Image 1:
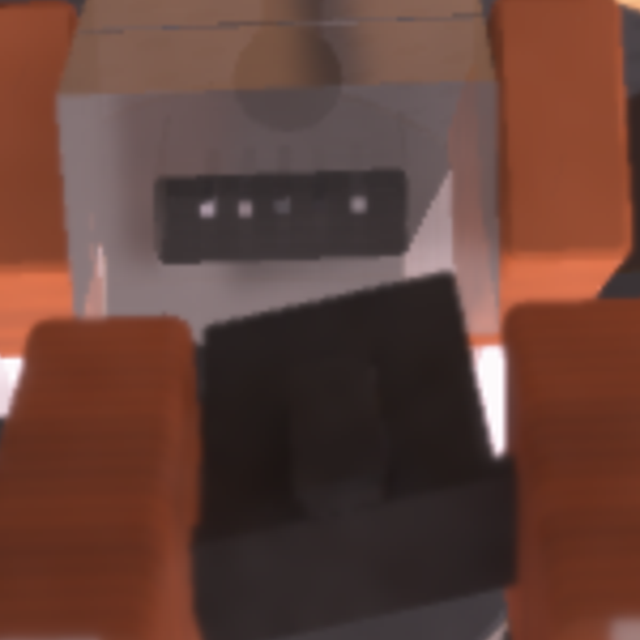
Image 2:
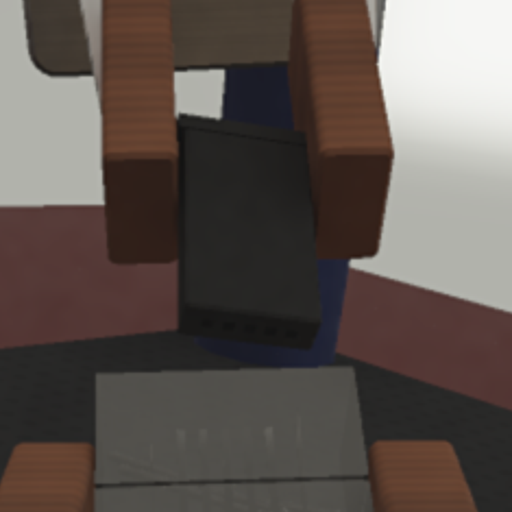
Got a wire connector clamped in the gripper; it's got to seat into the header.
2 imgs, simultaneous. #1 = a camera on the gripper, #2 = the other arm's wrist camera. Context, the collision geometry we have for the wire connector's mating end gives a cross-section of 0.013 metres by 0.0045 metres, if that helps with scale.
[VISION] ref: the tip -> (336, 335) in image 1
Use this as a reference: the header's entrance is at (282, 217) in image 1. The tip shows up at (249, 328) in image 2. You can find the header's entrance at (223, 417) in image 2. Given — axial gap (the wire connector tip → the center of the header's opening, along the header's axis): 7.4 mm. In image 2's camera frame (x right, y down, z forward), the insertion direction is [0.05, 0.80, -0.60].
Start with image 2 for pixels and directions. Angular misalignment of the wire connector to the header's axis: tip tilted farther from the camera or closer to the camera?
closer
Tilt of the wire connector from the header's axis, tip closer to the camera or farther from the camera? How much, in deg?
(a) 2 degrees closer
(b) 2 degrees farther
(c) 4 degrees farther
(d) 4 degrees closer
a
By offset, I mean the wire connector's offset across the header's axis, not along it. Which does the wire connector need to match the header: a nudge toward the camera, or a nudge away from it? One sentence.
It needs a nudge away from the camera.
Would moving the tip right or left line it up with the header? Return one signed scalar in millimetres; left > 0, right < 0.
3.0
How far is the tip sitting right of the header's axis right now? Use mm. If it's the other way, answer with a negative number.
3.0
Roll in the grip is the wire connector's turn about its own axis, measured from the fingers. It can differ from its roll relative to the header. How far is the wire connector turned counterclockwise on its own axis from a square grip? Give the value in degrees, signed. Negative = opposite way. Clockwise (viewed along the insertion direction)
11
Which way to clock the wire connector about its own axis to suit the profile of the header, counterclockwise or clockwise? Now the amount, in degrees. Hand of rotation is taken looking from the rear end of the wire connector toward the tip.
11 degrees clockwise
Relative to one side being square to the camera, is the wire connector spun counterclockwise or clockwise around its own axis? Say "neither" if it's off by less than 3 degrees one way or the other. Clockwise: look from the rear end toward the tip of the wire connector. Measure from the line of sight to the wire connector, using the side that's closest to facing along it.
counterclockwise
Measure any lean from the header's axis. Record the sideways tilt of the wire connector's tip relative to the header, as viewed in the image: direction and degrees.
Left, 2°
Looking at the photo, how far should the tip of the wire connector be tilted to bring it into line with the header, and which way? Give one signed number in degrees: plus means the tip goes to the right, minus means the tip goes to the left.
2°
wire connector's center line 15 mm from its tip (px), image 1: (349, 455)
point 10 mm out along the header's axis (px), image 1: (279, 287)
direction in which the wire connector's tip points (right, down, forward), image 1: [-0.04, -0.35, 0.94]
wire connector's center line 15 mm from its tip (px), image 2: (245, 216)
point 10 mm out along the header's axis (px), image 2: (218, 334)
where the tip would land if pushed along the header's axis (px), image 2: (254, 392)
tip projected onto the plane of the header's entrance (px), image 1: (336, 281)
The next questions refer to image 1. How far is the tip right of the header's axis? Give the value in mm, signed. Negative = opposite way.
2.9
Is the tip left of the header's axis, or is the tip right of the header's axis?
right
